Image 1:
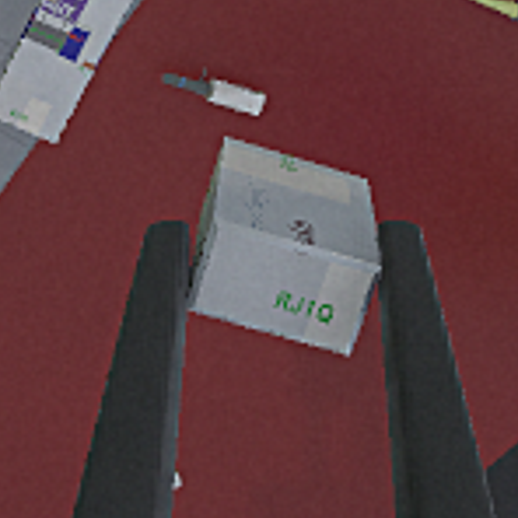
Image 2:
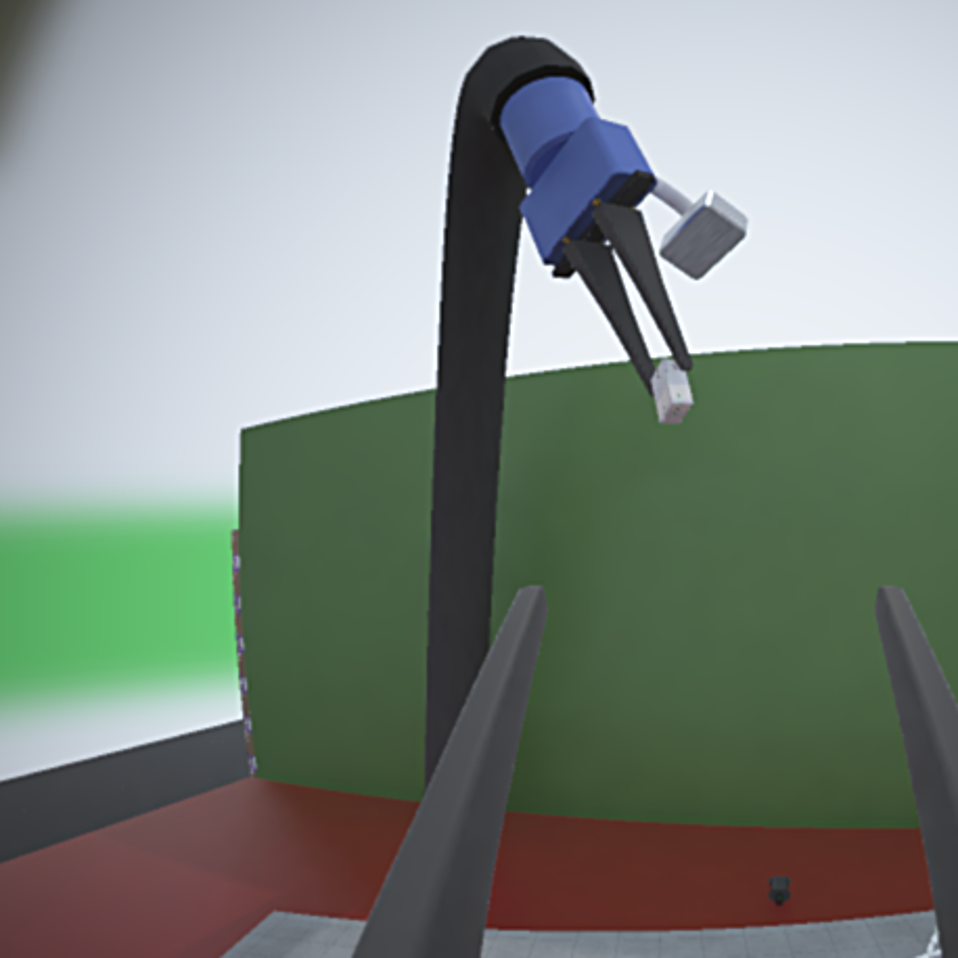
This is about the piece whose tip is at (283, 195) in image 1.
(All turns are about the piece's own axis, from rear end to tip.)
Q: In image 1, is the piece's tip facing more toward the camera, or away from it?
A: away

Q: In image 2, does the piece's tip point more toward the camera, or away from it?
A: toward

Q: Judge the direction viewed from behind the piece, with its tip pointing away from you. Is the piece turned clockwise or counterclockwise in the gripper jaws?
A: clockwise
